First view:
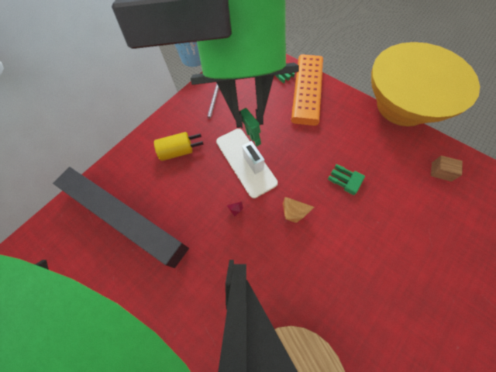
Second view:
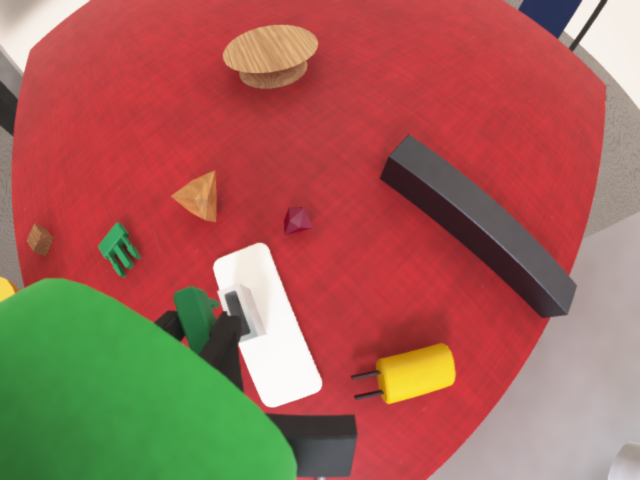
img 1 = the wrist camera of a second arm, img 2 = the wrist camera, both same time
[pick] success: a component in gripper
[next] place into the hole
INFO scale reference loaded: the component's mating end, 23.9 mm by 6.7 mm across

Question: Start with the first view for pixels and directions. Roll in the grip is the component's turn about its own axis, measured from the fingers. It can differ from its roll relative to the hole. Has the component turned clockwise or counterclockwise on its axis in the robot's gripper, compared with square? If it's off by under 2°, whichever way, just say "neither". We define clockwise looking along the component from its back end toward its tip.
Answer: counterclockwise
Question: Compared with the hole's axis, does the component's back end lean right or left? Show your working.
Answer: Tip at (254, 139)
30 mm back along its center line: (249, 122)
If it were straight, that would be at (253, 121)
The difference has a component of 3.5 px left
At about 0.97 px/mm, that's 3.5 / 0.97 = 3.6 mm
Its back end leans asin(3.6 / 30) = 7° that way, so its tip points right
Final answer: left
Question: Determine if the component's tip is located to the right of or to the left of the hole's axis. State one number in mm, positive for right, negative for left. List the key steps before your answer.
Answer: Tip at (254, 139), hole at (253, 152)
Gap along the axis ≈ 18.1 mm
Pushed straight in, it lands at (254, 147)
Its miss has a component of 1.7 px right
Scale that way ≈ 0.83 px/mm
Offset = 1.7 / 0.83 = 2.0 mm
Final answer: 2.0
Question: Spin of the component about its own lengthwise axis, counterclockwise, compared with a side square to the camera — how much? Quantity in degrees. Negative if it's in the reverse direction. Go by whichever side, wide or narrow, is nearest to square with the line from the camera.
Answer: 20
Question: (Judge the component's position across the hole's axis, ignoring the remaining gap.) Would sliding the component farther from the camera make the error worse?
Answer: Yes
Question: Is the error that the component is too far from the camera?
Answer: Yes
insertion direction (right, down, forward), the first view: [0.04, 0.39, 0.92]
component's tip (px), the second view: (220, 325)
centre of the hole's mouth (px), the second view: (236, 313)
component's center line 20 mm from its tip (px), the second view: (208, 326)
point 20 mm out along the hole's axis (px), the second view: (224, 311)
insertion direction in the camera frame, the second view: [-0.01, 0.30, 0.95]
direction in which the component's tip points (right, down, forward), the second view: [-0.13, 0.28, 0.95]
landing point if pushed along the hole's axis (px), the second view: (231, 325)
